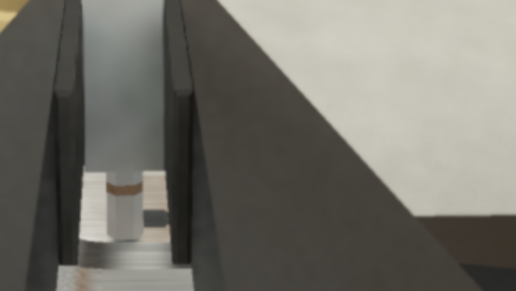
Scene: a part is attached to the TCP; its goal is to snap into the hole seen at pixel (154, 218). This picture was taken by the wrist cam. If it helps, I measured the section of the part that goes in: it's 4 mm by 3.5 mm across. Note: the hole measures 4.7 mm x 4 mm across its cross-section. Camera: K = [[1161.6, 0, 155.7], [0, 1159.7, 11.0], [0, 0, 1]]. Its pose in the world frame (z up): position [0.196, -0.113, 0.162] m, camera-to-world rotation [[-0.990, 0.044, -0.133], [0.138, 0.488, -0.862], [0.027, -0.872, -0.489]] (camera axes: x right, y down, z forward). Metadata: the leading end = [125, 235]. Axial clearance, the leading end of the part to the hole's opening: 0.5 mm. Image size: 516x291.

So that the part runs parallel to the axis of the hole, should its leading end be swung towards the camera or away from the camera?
away
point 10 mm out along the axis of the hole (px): [154, 138]
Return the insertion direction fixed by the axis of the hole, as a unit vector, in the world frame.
[0.00, 0.17, -0.99]
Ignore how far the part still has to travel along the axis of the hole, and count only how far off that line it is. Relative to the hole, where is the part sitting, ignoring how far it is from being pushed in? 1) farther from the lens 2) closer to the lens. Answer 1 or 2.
2
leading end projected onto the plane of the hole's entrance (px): [125, 239]
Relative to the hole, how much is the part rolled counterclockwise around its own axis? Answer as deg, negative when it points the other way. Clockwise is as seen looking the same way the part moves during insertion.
2
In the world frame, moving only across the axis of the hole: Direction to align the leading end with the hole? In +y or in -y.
-y
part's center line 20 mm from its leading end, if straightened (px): [123, 66]
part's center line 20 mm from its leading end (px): [123, 55]
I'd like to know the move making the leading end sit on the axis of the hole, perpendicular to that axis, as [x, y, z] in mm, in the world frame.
[-3.8, -4.1, -0.7]
